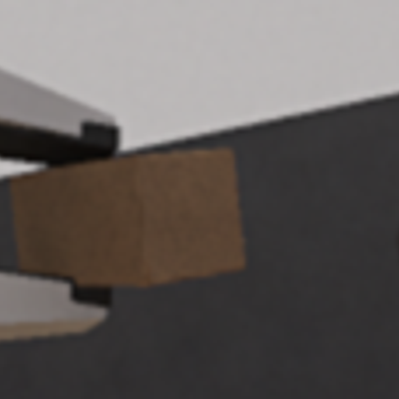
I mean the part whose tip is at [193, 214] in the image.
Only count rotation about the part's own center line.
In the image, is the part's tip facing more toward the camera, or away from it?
Toward

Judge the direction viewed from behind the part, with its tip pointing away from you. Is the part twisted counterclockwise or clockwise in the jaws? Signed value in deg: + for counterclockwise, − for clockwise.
-17.8

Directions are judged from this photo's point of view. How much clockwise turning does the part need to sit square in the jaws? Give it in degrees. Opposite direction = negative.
17.8

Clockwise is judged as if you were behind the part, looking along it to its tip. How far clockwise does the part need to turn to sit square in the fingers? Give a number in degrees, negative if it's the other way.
-17.8
